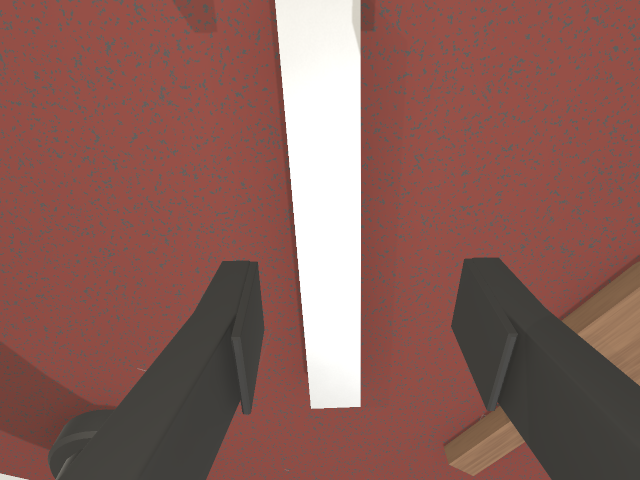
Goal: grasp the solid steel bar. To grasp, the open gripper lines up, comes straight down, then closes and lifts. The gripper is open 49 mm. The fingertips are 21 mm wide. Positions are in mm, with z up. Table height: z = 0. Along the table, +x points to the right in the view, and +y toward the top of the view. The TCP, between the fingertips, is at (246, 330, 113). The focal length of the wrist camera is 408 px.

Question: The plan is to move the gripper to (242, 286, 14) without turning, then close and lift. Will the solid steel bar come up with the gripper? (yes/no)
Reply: yes
